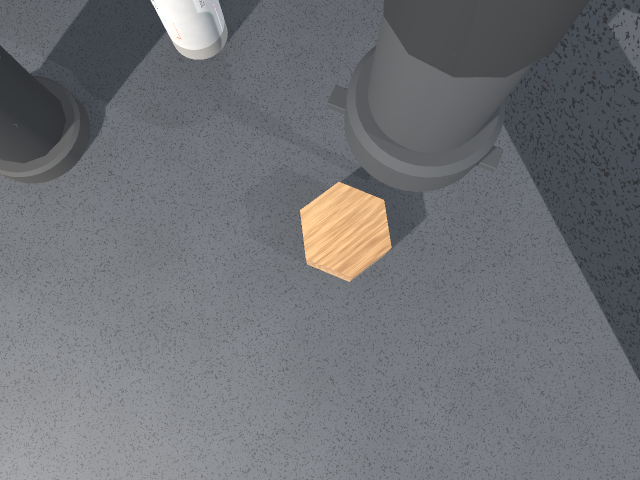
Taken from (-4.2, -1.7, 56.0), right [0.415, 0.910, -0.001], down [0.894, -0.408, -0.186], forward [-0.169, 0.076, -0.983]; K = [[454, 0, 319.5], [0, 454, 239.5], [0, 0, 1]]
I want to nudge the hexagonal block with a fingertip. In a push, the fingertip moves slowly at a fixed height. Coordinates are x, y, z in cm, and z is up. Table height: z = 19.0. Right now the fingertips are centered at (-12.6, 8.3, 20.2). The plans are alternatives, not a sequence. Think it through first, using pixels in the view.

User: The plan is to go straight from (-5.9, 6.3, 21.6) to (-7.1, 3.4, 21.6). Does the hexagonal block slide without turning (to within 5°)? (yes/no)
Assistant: Center of mass: (344, 233)
Path: (406, 261) to (365, 261)
Looking along the push, its line passes 2.5 cm left of the center of mass.
Pushing on the left turns it clockwise.
Answer: no

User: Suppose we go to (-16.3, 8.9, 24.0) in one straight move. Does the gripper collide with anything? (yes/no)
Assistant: Path of the gripper's tip: (388, 180) to (381, 117)
Height above the table: 1.2 cm to 5.0 cm
Nothing is in the way.
Answer: no
